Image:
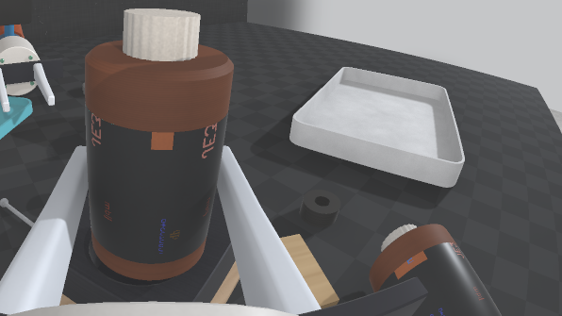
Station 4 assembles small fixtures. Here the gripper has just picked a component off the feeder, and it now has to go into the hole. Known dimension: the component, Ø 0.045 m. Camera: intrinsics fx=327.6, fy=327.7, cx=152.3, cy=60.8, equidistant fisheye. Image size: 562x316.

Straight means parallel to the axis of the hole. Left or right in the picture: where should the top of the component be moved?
Left
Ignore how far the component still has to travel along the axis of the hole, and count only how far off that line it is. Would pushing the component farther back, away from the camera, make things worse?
No
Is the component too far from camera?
No
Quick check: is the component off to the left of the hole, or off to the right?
It's off to the right.
